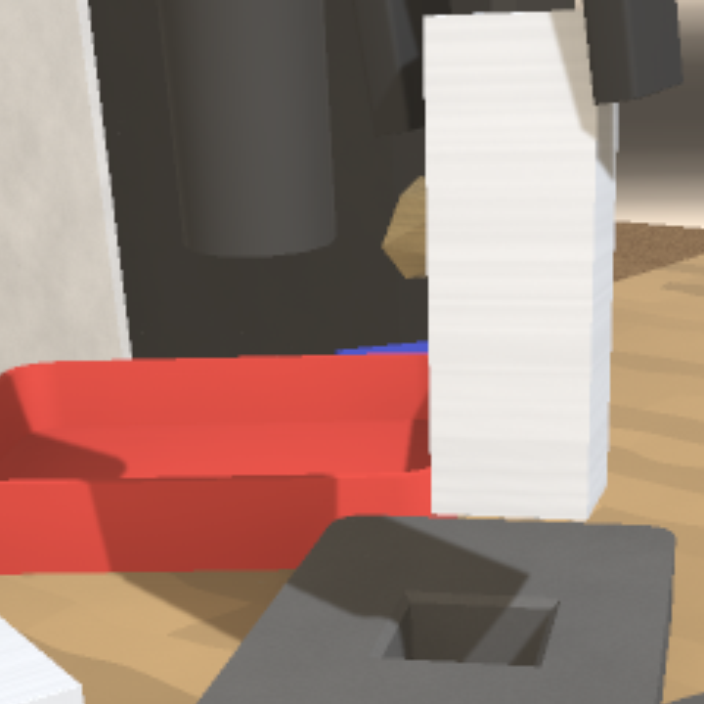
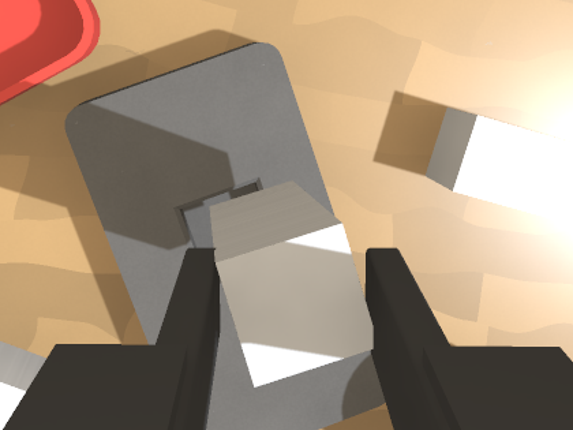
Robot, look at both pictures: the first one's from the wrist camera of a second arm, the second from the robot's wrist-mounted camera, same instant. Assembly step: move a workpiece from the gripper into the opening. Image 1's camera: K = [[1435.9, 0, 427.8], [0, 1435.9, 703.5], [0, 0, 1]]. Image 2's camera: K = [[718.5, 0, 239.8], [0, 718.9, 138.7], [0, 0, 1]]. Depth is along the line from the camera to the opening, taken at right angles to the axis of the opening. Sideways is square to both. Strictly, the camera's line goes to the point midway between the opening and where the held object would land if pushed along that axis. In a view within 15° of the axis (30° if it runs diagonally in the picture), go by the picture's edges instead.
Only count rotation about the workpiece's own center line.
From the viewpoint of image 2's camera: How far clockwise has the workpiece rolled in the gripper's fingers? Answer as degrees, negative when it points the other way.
-17
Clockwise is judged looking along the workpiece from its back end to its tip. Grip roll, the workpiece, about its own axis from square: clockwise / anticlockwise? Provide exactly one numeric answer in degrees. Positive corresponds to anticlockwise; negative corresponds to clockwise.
17
